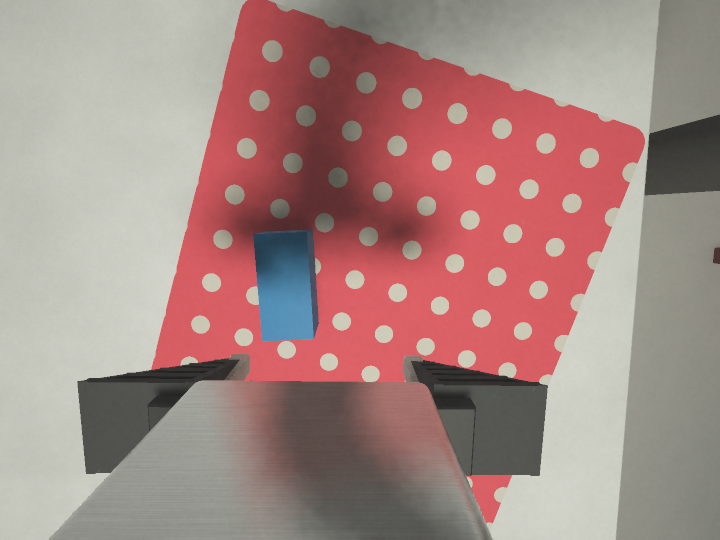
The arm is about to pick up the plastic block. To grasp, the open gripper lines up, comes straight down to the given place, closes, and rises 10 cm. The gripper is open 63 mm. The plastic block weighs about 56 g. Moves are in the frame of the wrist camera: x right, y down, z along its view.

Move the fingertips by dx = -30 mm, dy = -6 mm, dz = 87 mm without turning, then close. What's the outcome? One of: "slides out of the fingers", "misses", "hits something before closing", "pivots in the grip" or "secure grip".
secure grip

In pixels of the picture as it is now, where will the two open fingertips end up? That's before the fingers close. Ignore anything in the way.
(241, 321) and (340, 322)

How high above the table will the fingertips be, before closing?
12 mm

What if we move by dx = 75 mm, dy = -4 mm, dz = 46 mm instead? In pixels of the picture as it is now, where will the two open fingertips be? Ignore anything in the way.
(415, 335) and (533, 336)

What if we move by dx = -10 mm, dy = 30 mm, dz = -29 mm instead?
(195, 474) and (382, 475)

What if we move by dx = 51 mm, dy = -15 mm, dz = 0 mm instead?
(375, 325) and (526, 327)

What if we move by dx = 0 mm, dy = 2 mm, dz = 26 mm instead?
(265, 354) and (397, 355)
